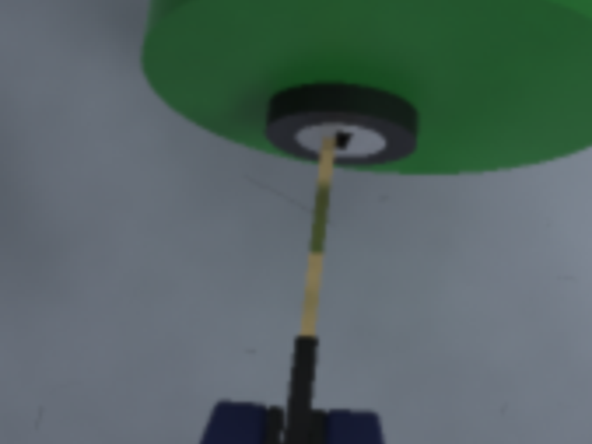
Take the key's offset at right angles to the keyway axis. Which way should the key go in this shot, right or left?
It should go right.

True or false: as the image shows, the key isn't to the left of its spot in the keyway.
False

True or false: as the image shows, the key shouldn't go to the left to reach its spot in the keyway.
True

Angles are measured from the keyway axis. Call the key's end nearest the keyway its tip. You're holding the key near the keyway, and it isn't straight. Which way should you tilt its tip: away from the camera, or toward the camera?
toward

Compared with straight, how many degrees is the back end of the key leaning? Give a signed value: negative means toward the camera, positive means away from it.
-4°
